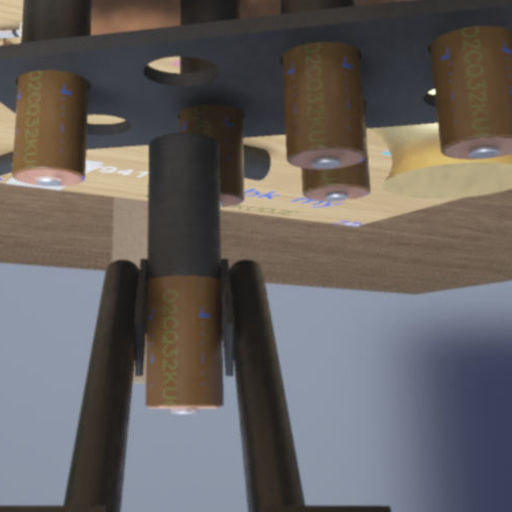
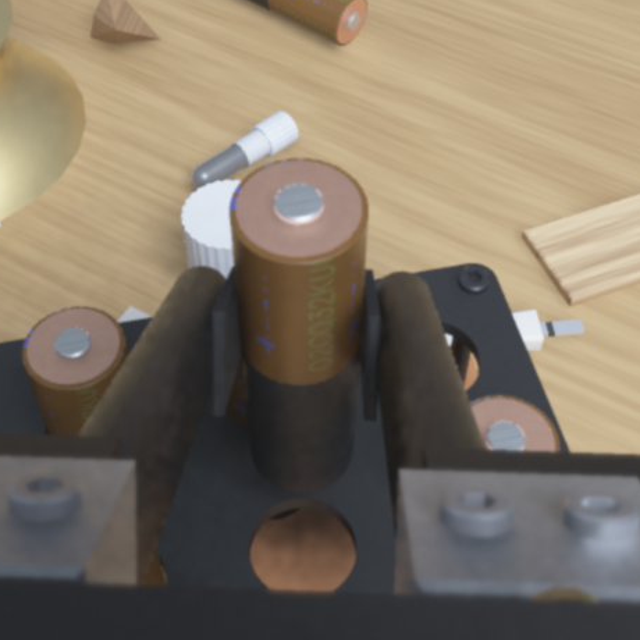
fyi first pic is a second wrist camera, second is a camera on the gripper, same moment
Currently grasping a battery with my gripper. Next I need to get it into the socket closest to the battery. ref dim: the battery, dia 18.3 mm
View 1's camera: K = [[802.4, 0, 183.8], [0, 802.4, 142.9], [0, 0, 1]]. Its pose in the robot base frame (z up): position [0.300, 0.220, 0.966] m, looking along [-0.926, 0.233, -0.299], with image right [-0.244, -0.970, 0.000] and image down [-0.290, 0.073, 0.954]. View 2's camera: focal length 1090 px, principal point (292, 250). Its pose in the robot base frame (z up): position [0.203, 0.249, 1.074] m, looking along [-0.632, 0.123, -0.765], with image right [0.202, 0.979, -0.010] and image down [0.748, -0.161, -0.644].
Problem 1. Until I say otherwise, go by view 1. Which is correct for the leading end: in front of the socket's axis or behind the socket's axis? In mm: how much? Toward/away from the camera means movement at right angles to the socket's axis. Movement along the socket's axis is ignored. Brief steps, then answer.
View 1: leading end at (183, 143), socket at (181, 72)
View 2: leading end at (302, 446), socket at (302, 547)
Let g be the gap along the axis, d the offset away from view 1's camera, and s the offset to the right in view 1
s ≈ 0.6 mm
In view 1 it looks 18.5 mm out along the axis: 0.92 g + 0.38 d = 18.5
In view 2 it looks 17.3 mm out along the axis: 0.42 g + 0.91 d + 0.04 s = 17.3
Solving: g = 15.2 mm, d = 12.0 mm
Answer: 12.0 mm behind

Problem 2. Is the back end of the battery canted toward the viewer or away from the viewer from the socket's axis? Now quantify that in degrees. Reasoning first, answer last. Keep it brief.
If it were straight, the battery would be seen about 73° from end-on
It's seen about 71° from end-on
Its back end leans 73 - 71 = 2° toward the viewer, so its leading end points away from the viewer
Answer: 2 deg toward

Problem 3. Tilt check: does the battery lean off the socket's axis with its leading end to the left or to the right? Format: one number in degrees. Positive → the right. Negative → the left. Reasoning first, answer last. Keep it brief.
Leading end at (183, 143)
50 mm back along its center line: (184, 341)
If it were straight, that would be at (183, 342)
The difference has a component of 0.5 px to the right
At about 4.17 px/mm, that's 0.5 / 4.17 = 0.1 mm
Its back end leans asin(0.1 / 50) = 0° that way
Answer: 0
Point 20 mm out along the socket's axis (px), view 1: (181, 148)
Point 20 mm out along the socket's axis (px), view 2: (302, 494)
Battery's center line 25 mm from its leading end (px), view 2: (301, 370)
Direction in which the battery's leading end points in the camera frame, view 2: [0.01, 0.62, 0.78]
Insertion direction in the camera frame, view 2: [0.01, 0.64, 0.77]
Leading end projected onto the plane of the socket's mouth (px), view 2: (302, 486)
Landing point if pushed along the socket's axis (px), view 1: (183, 89)

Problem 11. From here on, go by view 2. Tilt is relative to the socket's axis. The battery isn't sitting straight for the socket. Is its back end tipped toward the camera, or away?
Toward
